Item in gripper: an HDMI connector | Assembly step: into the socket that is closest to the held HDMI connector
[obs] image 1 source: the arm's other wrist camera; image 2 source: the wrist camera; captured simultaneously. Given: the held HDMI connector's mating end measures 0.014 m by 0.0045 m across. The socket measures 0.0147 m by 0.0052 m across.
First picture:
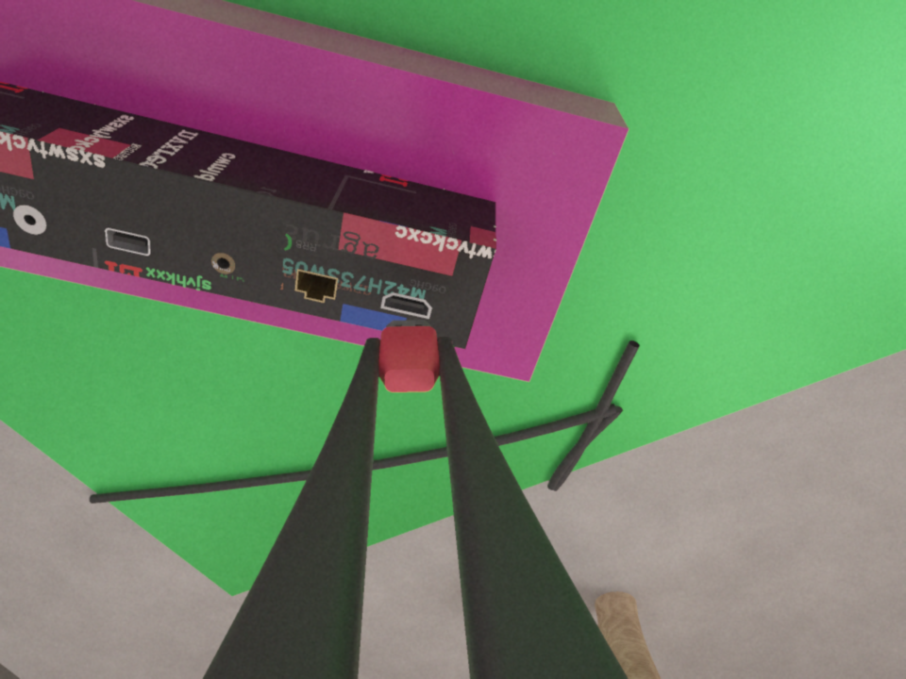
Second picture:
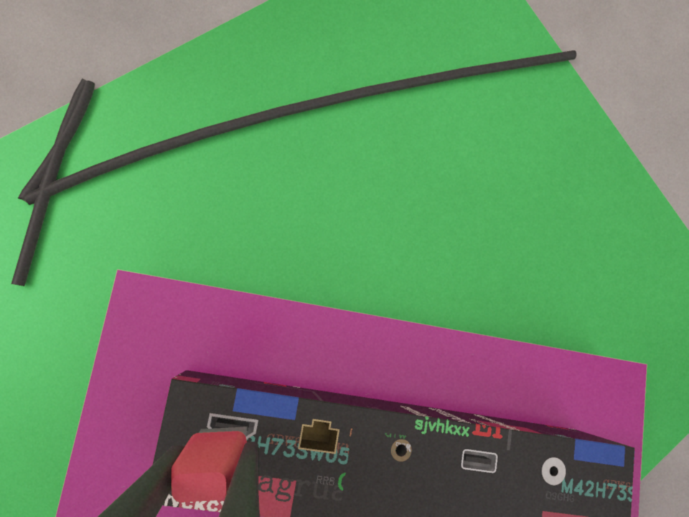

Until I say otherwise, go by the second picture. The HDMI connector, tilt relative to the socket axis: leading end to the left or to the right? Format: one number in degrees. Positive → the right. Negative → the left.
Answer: 6
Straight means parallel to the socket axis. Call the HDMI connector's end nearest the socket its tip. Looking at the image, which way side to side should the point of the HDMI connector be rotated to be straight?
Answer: Left
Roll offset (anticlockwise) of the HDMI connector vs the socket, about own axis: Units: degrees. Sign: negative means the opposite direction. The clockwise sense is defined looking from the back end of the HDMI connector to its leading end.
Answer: 12
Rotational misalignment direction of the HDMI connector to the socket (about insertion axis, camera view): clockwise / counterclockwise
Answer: counterclockwise
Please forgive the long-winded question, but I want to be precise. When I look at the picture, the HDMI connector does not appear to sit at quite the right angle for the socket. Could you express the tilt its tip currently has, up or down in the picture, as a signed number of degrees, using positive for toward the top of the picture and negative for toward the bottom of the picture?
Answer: +9°
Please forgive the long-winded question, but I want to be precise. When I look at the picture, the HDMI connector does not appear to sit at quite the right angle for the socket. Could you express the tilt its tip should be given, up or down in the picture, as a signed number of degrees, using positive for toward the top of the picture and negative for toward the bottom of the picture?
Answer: -9°
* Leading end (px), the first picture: (408, 326)
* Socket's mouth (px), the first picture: (407, 304)
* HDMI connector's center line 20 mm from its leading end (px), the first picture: (409, 355)
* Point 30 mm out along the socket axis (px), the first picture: (395, 359)
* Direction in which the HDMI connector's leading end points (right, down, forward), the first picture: [-0.07, -0.44, 0.89]
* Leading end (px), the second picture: (224, 434)
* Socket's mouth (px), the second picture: (232, 427)
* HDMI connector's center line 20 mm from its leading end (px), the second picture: (210, 462)
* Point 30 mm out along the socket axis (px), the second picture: (227, 447)
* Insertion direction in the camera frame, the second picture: [-0.18, 0.14, 0.97]
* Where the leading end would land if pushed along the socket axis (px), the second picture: (226, 427)
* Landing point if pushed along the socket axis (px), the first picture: (412, 305)
